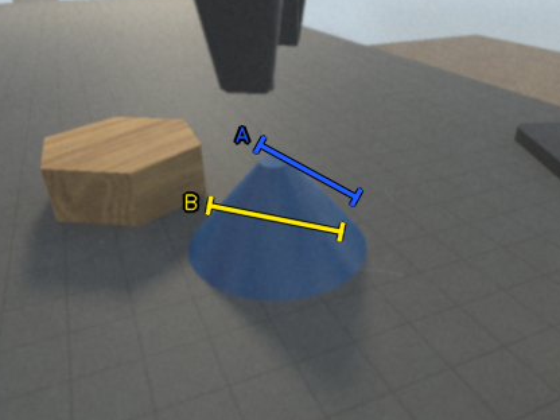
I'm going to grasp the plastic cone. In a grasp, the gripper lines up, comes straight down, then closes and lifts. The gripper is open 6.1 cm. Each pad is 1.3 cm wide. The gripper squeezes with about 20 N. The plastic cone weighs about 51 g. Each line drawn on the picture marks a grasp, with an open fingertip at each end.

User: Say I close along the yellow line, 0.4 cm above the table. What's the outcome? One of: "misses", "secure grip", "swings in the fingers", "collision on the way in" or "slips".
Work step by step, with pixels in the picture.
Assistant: Open fingertips: (209, 205) and (341, 231)
Way in: a finger hits the plastic cone at (339, 219).
Answer: collision on the way in
